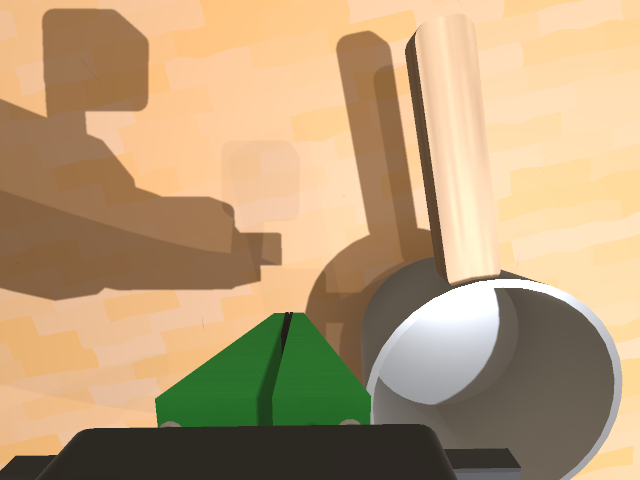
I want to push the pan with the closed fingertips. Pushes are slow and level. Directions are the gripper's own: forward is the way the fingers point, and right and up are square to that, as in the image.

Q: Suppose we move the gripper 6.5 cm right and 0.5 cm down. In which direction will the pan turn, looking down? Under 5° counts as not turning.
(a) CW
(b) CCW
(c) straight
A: a

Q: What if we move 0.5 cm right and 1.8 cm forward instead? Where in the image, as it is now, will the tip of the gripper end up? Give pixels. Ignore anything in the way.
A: [301, 310]

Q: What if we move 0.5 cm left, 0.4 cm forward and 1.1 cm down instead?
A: [280, 346]

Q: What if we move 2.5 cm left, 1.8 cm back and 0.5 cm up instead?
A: [219, 335]

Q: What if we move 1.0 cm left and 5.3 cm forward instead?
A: [277, 286]

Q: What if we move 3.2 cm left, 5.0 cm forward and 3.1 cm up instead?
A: [235, 234]

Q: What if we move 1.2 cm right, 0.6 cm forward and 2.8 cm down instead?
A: [317, 377]
